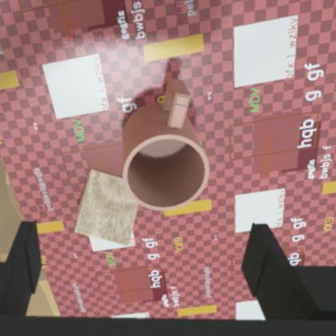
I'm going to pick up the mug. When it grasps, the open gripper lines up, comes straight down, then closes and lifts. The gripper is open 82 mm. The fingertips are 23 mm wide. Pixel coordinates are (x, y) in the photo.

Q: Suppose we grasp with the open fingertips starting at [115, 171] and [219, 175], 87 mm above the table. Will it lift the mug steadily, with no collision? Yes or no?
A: No
